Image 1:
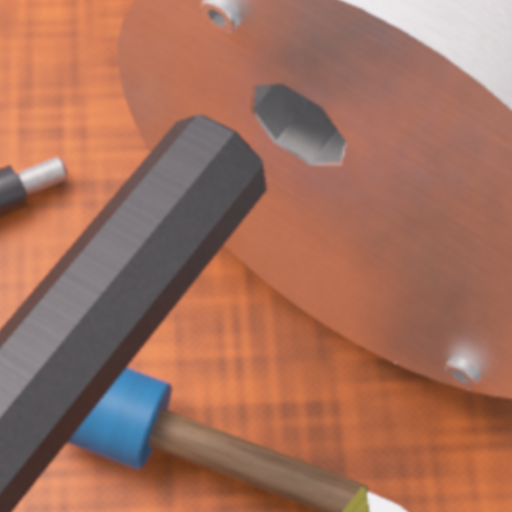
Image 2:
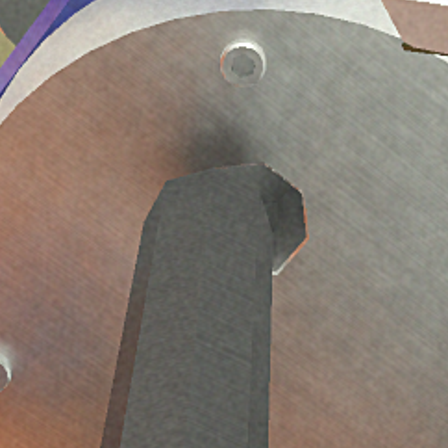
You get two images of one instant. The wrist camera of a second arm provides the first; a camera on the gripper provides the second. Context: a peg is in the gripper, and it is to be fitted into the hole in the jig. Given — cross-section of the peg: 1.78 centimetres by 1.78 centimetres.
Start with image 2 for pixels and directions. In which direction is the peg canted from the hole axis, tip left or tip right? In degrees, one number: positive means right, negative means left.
0

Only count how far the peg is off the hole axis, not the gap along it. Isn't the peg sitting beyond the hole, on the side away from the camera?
No
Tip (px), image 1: (225, 151)
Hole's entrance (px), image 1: (297, 125)
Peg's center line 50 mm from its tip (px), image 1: (41, 376)
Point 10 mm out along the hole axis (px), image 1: (264, 166)
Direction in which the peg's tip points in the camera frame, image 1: [0.58, -0.73, 0.37]
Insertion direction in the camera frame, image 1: [0.58, -0.73, 0.37]
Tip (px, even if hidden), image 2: (209, 225)
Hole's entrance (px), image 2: (246, 222)
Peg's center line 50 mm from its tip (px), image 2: (190, 395)
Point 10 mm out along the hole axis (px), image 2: (244, 249)
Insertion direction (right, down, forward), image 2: [0.00, -0.51, 0.86]
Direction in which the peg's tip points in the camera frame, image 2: [0.00, -0.51, 0.86]
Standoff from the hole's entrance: 11.6 mm
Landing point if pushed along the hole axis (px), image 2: (212, 194)
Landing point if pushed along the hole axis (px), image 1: (263, 104)
